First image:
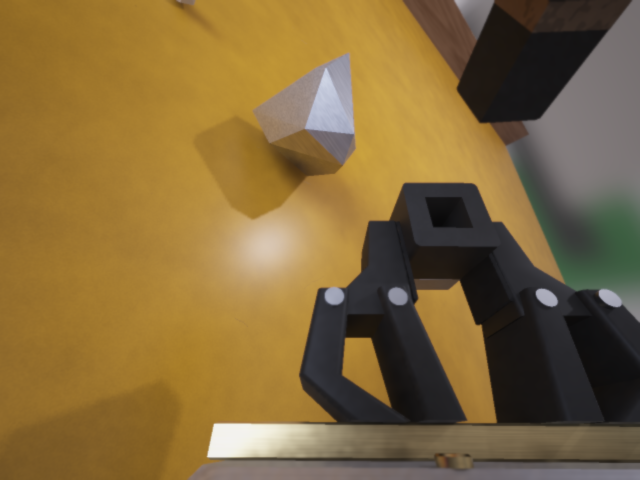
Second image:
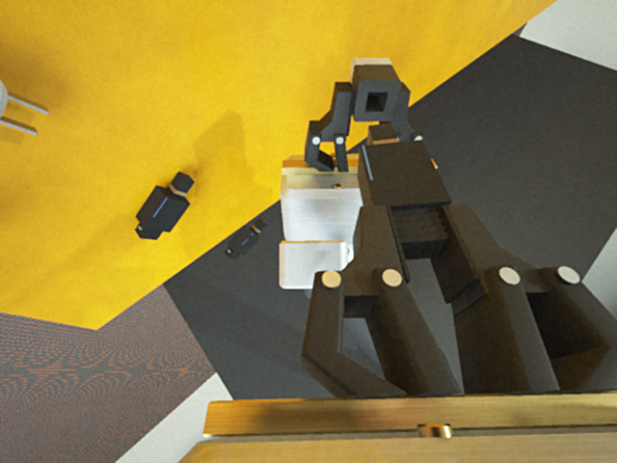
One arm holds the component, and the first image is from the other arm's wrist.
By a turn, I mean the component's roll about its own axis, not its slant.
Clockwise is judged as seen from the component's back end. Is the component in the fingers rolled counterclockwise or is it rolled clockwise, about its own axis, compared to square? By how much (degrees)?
Counterclockwise, 6.4°
